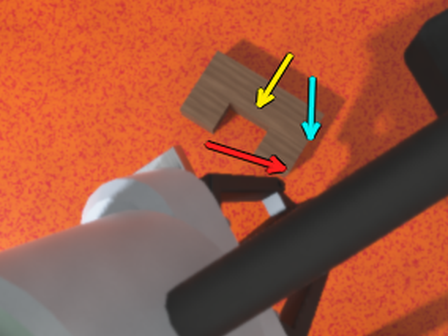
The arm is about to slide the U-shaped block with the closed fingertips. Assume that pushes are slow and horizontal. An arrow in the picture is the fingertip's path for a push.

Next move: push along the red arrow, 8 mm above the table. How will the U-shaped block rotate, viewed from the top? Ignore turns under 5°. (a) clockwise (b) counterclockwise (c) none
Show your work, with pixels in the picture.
The push goes from (207, 144) to (282, 168).
In the picture, it goes mostly right.
The center of mass is at (253, 111).
The push's line passes below the center of mass.
Pushing right, below the center of mass, turns it counterclockwise.
Answer: b
